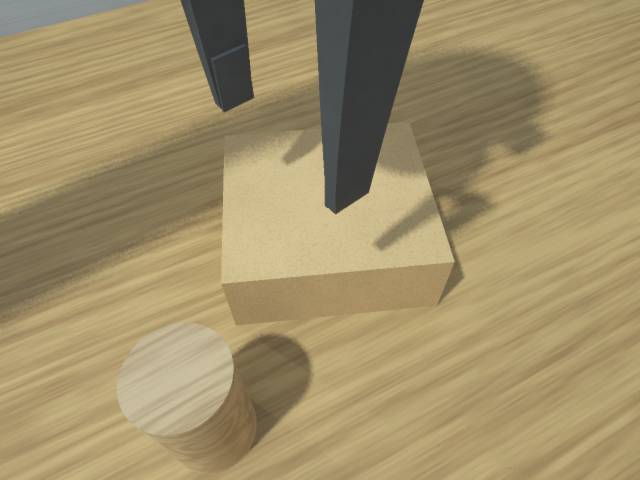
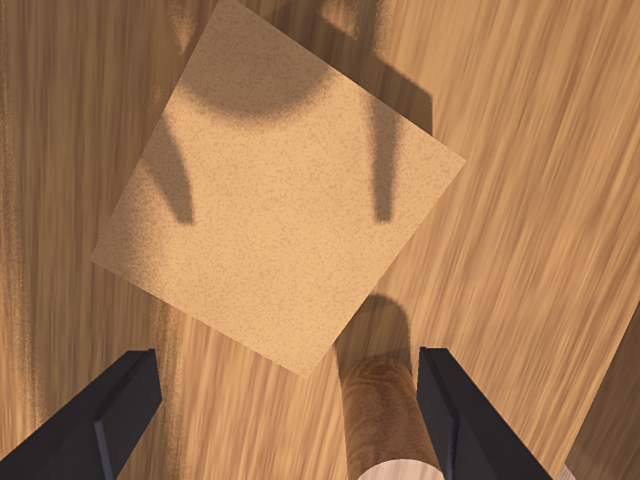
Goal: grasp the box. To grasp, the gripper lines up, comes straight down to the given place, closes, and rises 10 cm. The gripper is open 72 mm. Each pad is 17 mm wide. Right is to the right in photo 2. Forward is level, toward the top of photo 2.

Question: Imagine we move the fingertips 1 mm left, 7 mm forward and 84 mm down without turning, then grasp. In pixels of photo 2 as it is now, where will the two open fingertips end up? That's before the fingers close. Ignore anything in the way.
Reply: [225, 255] and [375, 254]

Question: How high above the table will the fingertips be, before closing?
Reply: 26 mm

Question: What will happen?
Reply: A finger hits the box on the way in.
